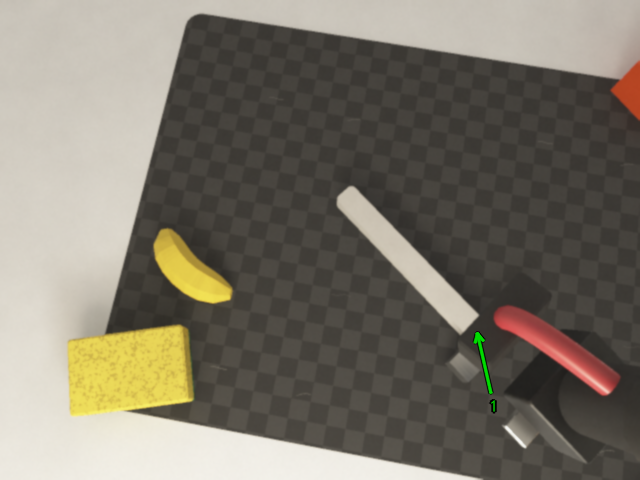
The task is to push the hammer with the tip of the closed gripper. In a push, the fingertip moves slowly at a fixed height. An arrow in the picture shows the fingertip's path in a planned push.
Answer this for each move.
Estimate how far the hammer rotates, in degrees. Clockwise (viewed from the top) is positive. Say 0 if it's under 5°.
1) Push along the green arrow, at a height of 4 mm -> 0
